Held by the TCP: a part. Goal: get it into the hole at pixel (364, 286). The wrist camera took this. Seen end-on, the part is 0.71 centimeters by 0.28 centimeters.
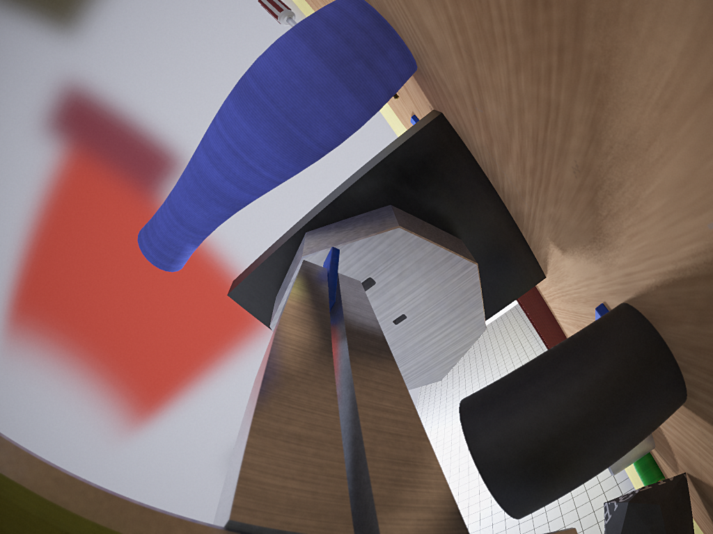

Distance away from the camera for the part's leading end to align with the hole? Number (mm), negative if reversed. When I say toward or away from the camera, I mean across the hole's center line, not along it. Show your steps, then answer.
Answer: Tip at [331, 256], hole at [364, 286]
Gap along the axis ≈ 7.4 mm
Pushed straight in, it lands at [331, 245]
Its miss has a component of 42.9 px toward the camera
Scale that way ≈ 2.49 px/mm
Offset = 42.9 / 2.49 = 17.2 mm
Answer: +17.2
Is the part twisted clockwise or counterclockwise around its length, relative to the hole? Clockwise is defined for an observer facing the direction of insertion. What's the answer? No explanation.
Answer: counterclockwise
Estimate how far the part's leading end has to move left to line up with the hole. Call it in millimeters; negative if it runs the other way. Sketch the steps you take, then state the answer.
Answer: Tip at [331, 256], hole at [364, 286]
Gap along the axis ≈ 7.4 mm
Pushed straight in, it lands at [331, 245]
Its miss has a component of 29.9 px left
Scale that way ≈ 2.9 px/mm
Offset = 29.9 / 2.9 = 10.3 mm
Answer: -10.3
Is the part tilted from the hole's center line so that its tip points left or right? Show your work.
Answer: Tip at [331, 256]
10 mm back along its center line: [329, 273]
If it were straight, that would be at [331, 273]
The difference has a component of 2.1 px left
At about 3.43 px/mm, that's 2.1 / 3.43 = 0.6 mm
Its back end leans asin(0.6 / 10) = 3° that way, so its tip points right
Answer: right
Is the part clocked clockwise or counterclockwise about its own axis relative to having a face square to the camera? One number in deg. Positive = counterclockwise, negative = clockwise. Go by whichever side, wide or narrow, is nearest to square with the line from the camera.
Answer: -18
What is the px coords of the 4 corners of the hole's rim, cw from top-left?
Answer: [352, 289], [370, 276], [376, 283], [359, 295]
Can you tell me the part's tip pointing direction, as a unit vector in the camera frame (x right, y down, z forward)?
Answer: [0.00, -0.52, 0.85]
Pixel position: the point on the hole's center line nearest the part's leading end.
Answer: [366, 298]
